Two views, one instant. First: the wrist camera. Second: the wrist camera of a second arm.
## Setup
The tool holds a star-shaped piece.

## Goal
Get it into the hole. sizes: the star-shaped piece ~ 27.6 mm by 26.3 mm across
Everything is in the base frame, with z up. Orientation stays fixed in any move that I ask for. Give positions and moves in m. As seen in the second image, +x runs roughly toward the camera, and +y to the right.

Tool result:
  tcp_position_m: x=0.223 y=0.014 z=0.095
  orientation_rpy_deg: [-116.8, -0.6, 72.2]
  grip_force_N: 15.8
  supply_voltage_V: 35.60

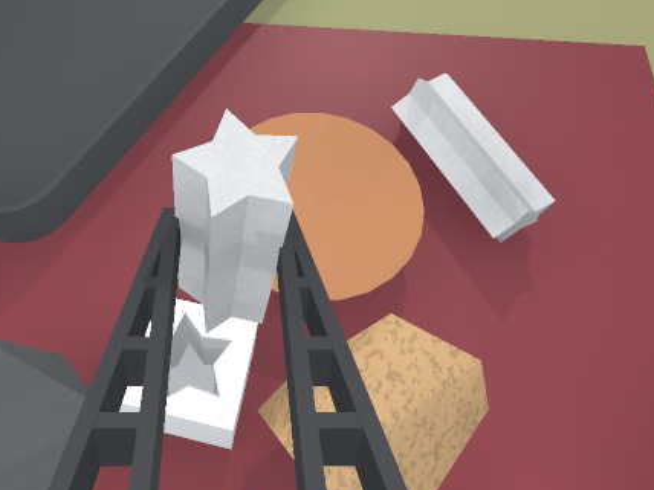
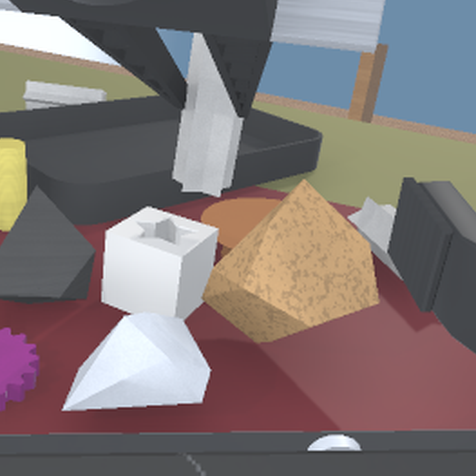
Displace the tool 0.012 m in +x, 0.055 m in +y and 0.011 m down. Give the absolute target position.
x=0.235 y=0.069 z=0.084
